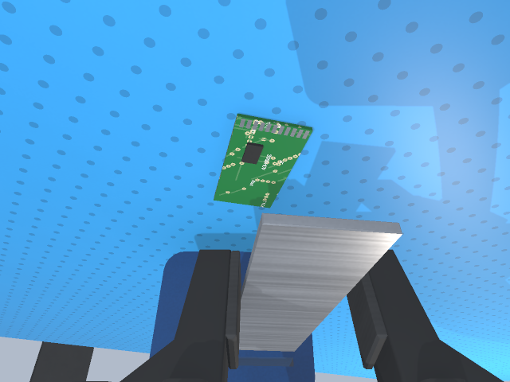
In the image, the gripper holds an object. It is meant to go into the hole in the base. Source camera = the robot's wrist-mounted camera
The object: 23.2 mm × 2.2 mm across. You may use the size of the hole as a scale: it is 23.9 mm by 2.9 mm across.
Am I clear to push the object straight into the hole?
Not yet. Swing the object's tail end 8° to the left and 3° toward the bottom of the picture, pivoting on its tip. Shift the object 3.1 mm toward the bottom of the picture. Then slide it straight in.

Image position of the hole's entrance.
(260, 361)

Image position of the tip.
(260, 347)

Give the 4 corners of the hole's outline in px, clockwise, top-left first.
(227, 356), (293, 357), (293, 366), (227, 365)

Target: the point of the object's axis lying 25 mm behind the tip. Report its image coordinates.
(273, 325)

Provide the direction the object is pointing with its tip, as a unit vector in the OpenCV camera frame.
[-0.13, 0.60, 0.79]

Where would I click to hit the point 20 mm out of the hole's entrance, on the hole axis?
(260, 351)

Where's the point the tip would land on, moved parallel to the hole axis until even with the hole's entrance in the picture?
(261, 352)

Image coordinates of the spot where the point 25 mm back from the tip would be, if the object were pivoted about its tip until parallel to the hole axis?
(260, 331)
